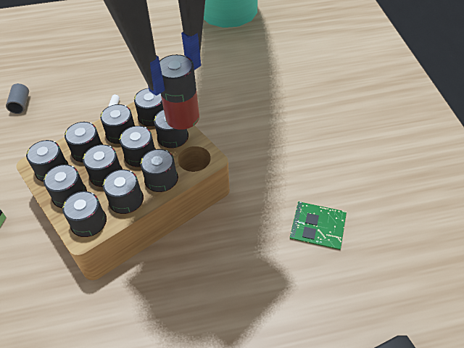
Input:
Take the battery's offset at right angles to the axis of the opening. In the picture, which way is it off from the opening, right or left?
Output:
left
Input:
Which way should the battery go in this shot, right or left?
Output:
It should go right.
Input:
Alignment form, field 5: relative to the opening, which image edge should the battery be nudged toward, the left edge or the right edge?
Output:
Right edge
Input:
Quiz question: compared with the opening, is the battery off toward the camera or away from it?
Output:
Away from it
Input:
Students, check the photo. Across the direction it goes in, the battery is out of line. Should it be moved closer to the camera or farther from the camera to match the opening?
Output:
Closer
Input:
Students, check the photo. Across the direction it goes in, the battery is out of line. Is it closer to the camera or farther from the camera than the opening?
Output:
Farther
